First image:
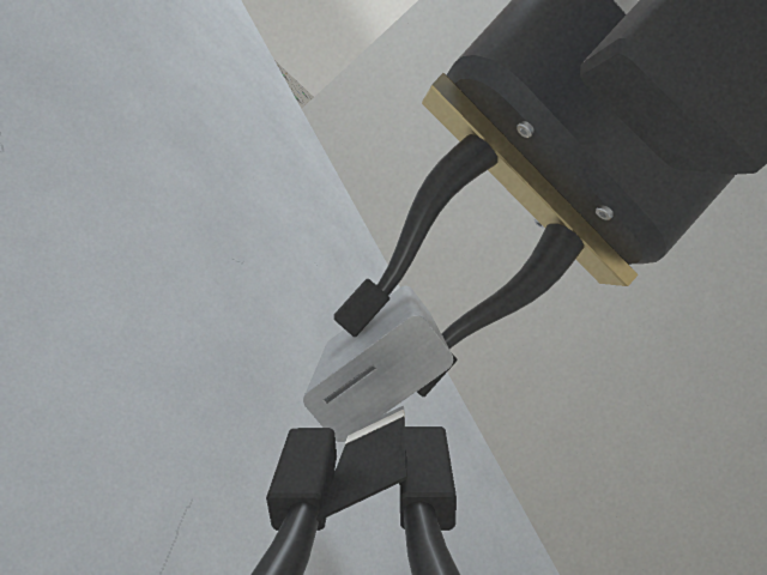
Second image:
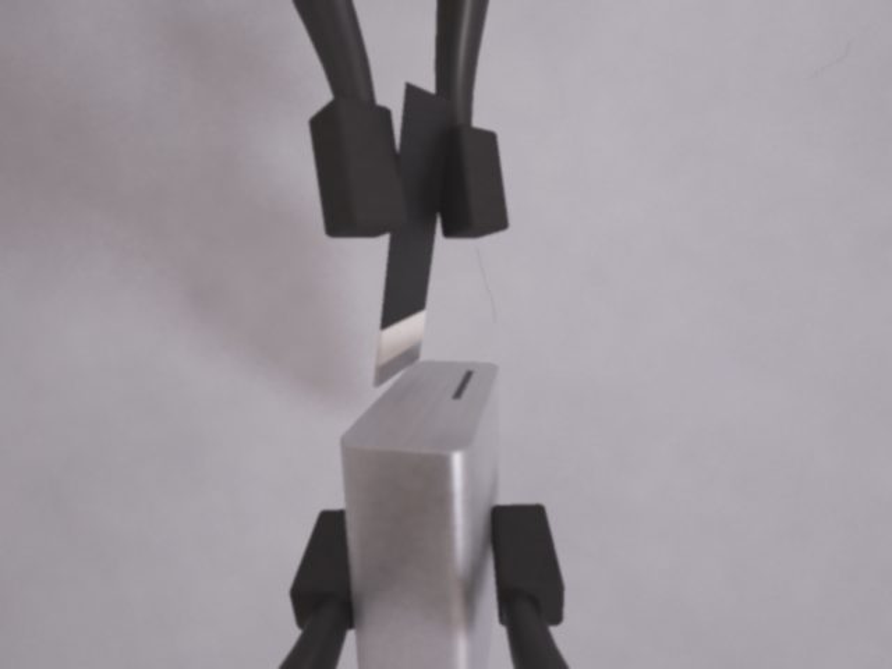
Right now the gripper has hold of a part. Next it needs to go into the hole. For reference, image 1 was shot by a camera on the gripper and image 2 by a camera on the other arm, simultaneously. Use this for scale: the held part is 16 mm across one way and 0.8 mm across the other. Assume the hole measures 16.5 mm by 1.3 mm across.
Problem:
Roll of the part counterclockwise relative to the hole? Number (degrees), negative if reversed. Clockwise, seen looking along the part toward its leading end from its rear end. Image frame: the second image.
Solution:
-11.1
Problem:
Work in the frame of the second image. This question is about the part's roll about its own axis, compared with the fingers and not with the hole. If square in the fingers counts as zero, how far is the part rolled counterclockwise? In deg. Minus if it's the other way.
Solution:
24.5
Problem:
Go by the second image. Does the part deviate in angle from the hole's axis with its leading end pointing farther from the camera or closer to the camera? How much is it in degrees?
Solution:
farther, 7.6°
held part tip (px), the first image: (377, 419)
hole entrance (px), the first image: (349, 384)
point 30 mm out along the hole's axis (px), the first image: (338, 445)
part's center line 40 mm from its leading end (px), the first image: (364, 484)
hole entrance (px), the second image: (463, 382)
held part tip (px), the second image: (398, 371)
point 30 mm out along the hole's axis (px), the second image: (460, 206)
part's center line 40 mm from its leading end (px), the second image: (427, 133)
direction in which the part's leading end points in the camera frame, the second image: [-0.14, 0.93, 0.33]
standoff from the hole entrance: 1.6 mm
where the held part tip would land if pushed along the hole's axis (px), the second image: (398, 380)
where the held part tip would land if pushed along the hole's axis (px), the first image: (377, 416)
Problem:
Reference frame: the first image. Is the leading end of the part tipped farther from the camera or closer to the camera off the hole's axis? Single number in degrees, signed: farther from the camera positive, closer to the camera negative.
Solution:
11.4
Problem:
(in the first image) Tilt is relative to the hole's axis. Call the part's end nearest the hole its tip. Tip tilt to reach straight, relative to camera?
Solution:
11.4° toward the camera.
